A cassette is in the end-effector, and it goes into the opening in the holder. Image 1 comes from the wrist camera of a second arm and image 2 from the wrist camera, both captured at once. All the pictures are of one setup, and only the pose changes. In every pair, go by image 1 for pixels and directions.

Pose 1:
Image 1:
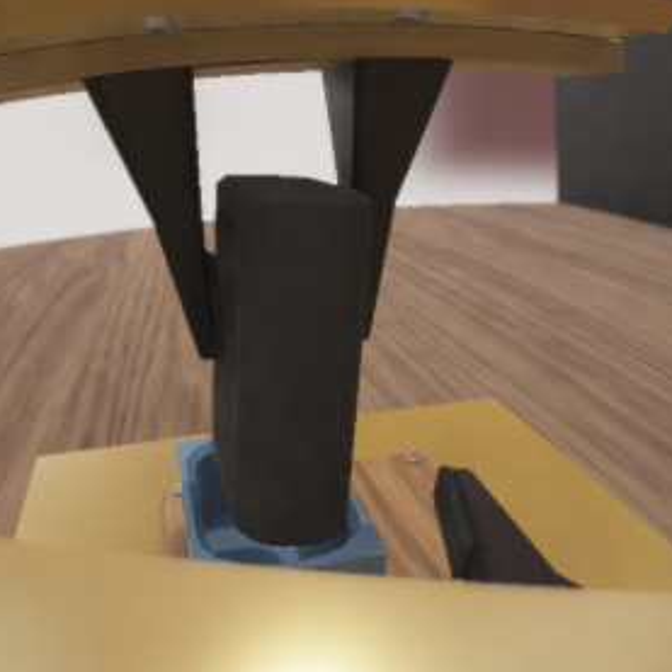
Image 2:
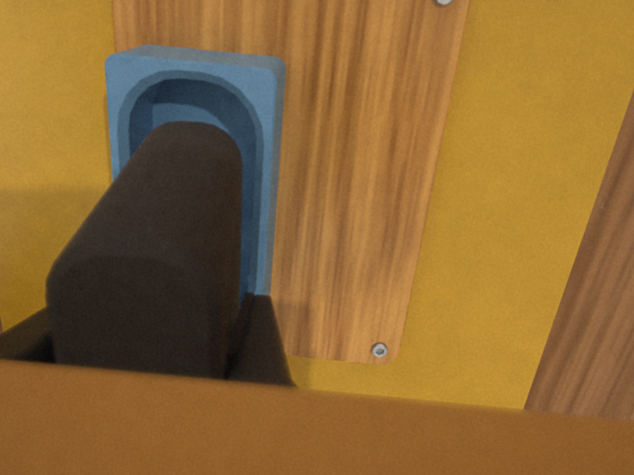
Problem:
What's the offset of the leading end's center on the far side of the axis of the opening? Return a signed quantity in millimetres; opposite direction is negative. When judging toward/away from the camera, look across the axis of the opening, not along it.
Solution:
-3

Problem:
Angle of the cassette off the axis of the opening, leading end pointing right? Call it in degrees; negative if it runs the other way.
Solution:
-6

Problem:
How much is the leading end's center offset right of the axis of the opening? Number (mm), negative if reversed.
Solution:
2

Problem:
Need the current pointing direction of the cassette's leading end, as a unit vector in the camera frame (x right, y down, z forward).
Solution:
[-0.03, 0.91, 0.41]

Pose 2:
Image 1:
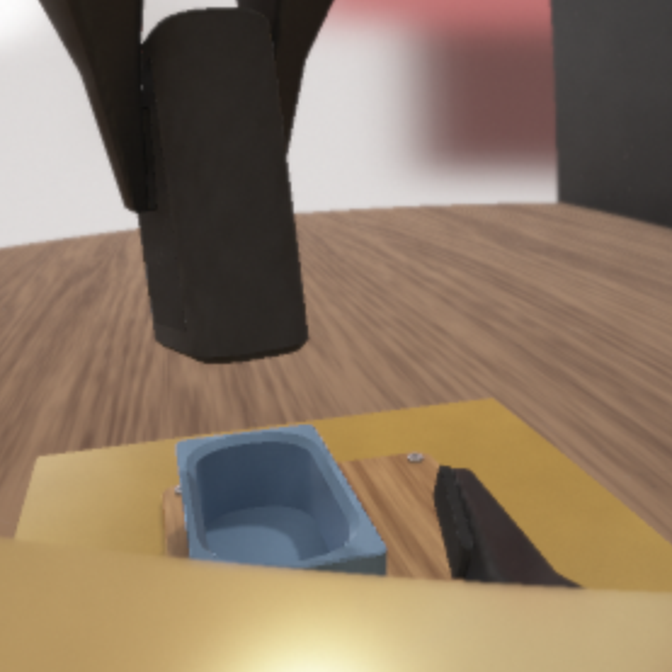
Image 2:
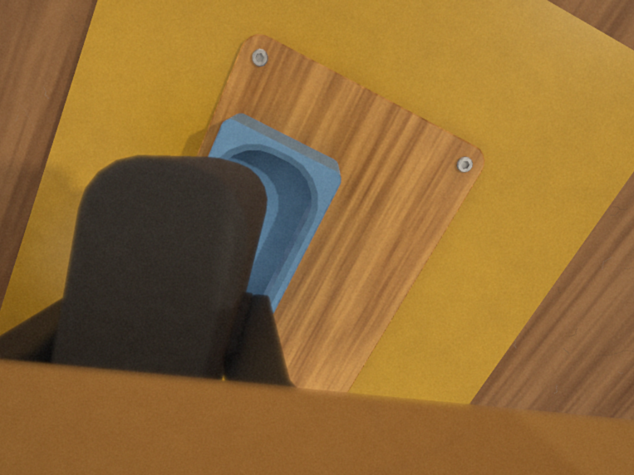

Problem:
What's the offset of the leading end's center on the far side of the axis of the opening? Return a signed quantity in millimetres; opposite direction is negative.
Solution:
2

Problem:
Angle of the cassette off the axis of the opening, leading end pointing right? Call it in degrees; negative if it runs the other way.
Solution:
2

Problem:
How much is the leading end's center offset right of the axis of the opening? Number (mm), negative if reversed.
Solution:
-5

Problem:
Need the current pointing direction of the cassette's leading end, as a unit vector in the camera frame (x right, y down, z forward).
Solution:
[0.12, 0.95, 0.27]

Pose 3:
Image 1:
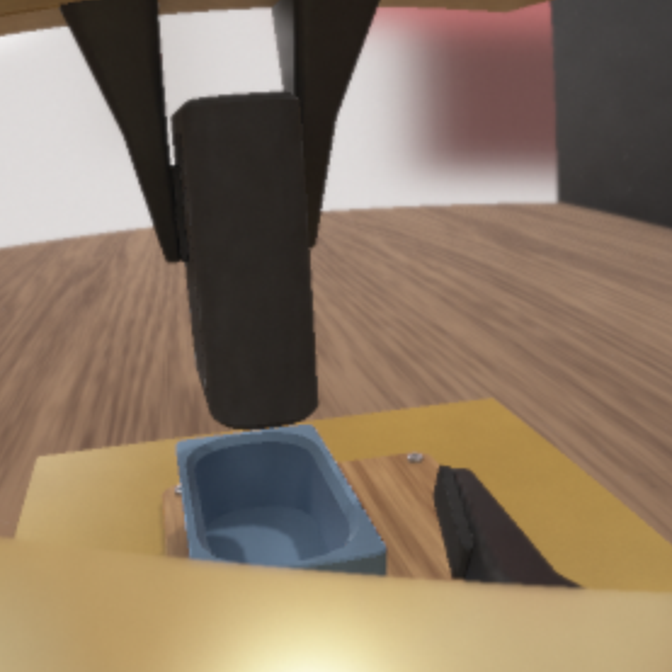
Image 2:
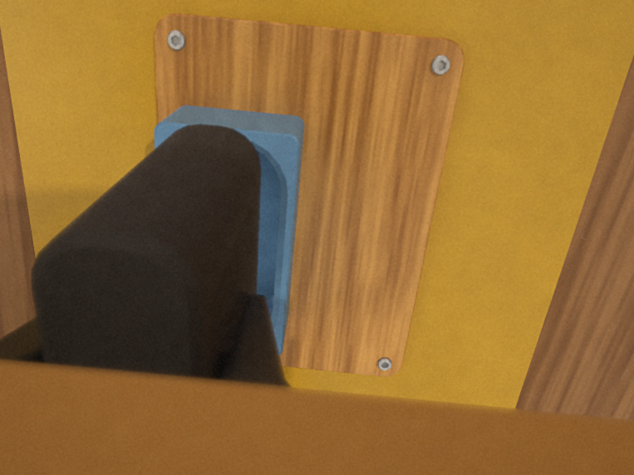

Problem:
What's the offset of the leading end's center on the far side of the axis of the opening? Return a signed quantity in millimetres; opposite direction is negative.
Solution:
11

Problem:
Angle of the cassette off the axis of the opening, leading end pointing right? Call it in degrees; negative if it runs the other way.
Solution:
0

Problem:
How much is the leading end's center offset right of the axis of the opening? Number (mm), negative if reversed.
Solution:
-1

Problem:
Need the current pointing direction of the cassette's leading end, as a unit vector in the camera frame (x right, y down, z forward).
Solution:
[0.08, 0.91, 0.40]
